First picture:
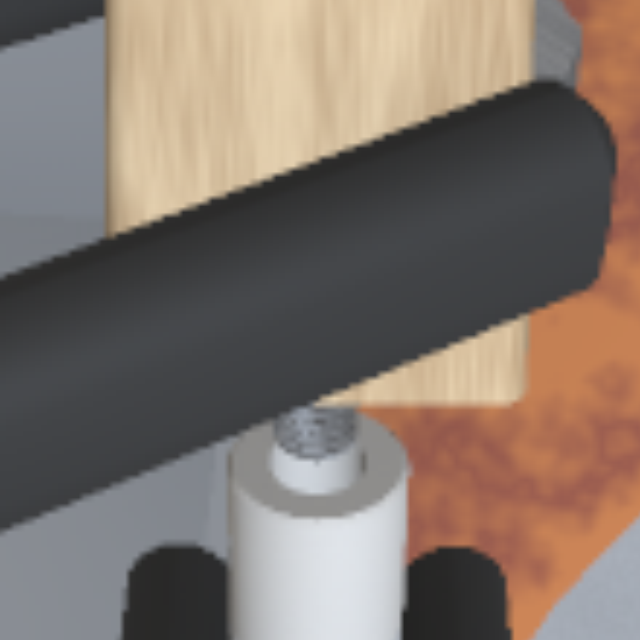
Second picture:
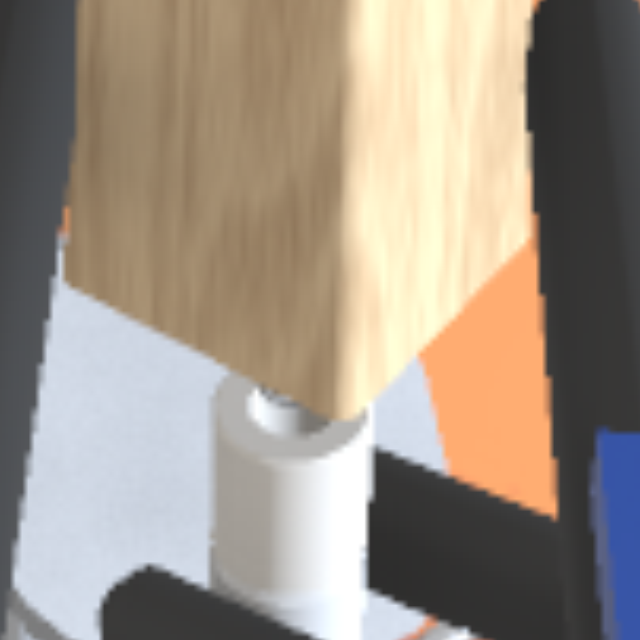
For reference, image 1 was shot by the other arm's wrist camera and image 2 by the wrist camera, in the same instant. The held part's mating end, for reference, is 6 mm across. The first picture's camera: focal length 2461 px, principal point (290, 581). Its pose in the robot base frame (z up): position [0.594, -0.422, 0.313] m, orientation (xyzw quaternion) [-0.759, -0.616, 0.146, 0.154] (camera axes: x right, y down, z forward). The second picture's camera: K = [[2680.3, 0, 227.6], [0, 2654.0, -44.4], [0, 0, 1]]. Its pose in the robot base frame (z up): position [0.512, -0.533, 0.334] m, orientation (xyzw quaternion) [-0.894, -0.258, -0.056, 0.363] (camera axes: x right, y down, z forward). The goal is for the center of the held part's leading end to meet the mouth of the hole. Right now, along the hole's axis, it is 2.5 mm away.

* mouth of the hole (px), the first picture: (317, 461)
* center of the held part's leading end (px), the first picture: (315, 435)
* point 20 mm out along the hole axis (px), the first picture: (320, 228)
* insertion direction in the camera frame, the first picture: [0.00, 0.72, 0.70]
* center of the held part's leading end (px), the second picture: (294, 384)
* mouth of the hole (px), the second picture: (292, 405)
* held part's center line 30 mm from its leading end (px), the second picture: (303, 86)
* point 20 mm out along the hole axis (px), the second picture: (298, 215)
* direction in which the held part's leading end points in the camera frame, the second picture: [-0.01, 0.81, 0.58]
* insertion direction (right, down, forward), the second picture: [-0.01, 0.81, 0.58]
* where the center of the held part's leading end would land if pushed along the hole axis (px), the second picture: (293, 407)
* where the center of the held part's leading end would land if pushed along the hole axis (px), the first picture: (315, 462)
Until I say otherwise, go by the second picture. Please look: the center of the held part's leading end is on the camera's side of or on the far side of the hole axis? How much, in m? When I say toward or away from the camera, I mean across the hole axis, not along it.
camera's side, 0.0002 m
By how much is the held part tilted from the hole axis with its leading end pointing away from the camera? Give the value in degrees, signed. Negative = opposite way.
0
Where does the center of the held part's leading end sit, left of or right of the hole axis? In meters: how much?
right, 0.0001 m
